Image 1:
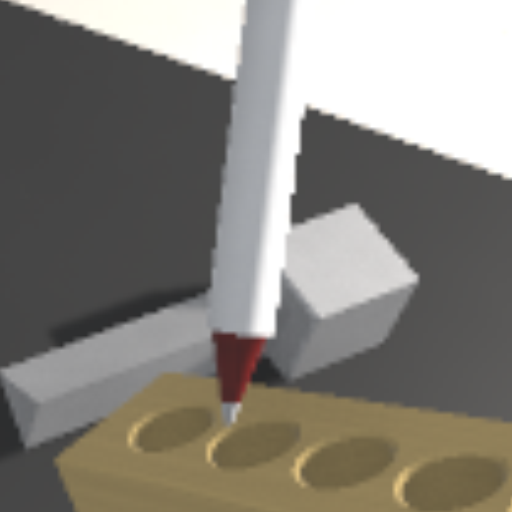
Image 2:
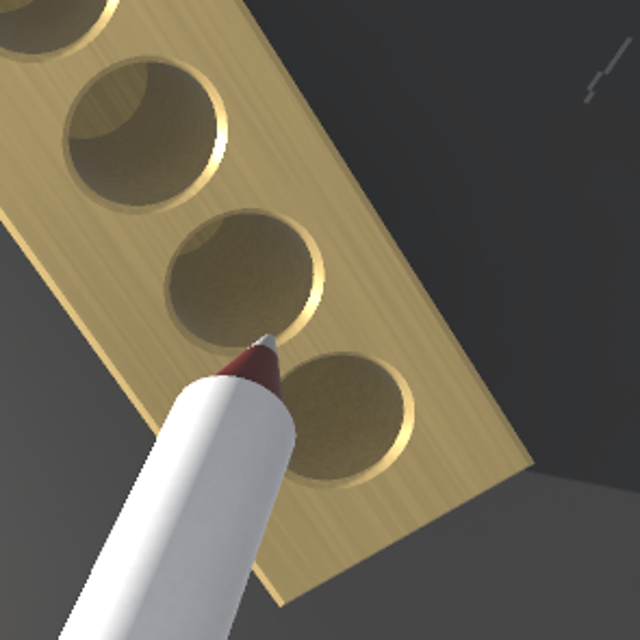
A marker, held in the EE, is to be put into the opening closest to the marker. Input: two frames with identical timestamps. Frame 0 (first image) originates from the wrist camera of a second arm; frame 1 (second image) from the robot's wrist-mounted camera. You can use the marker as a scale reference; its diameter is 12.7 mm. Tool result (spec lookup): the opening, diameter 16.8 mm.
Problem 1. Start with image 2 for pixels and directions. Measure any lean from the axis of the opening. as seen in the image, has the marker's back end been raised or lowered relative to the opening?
it's been lowered.

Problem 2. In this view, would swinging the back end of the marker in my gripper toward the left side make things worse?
Yes

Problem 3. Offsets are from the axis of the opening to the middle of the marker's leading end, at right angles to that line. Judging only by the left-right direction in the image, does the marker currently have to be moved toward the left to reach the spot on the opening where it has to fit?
Yes

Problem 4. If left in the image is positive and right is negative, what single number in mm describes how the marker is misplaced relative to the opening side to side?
-3 mm

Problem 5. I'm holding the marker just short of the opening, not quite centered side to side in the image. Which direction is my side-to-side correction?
Leftward.

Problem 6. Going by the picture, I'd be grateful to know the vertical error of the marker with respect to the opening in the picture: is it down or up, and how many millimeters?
Down, 6 mm

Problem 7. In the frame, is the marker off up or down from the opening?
down
